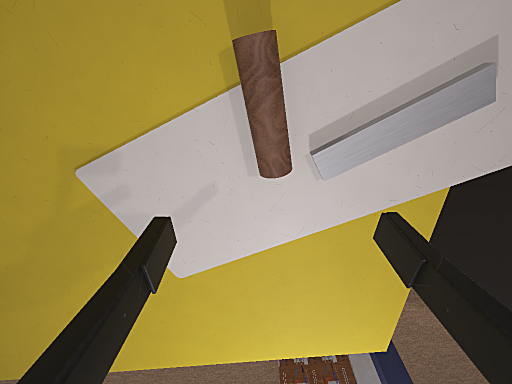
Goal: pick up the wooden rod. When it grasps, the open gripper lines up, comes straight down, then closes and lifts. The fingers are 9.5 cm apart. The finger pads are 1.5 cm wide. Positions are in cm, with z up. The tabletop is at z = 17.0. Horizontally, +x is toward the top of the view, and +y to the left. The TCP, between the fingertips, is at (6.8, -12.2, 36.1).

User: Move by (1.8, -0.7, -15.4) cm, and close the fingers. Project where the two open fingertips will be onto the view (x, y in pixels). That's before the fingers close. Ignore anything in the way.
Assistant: (222, 116) and (314, 115)

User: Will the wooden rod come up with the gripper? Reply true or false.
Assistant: false

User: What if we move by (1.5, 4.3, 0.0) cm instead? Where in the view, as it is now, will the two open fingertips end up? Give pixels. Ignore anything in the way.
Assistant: (67, 204) and (288, 200)

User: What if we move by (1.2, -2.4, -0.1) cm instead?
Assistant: (223, 206) and (435, 202)
